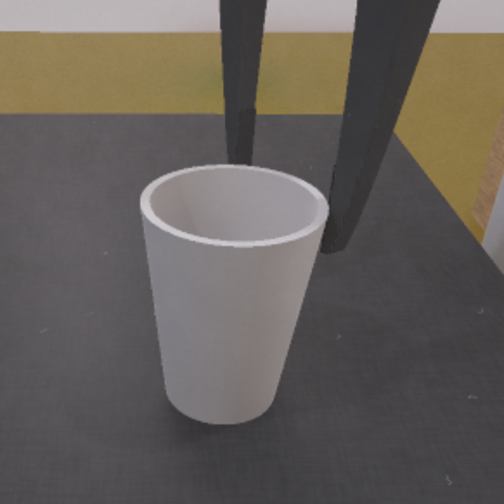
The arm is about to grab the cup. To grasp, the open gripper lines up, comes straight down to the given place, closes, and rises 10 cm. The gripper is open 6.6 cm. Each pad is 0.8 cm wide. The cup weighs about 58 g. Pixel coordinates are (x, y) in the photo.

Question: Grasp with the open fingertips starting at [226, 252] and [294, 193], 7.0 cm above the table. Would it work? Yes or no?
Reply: Yes
